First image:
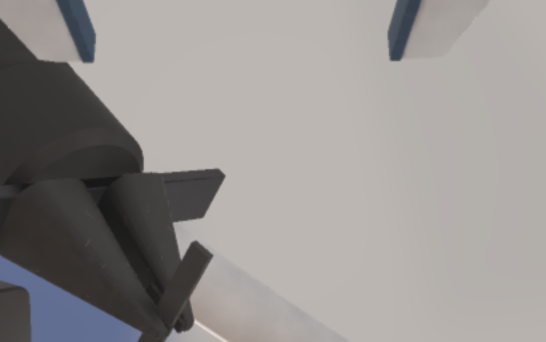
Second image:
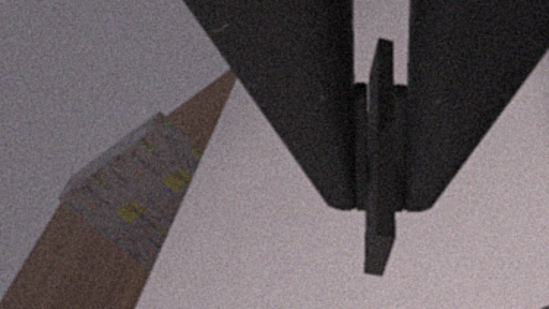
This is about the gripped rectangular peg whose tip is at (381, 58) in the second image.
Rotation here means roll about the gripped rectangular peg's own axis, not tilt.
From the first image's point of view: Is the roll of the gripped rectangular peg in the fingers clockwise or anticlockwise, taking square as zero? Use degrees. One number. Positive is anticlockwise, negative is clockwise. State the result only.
13
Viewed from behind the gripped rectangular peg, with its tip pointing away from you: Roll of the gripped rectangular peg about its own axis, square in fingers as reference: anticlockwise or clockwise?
Clockwise
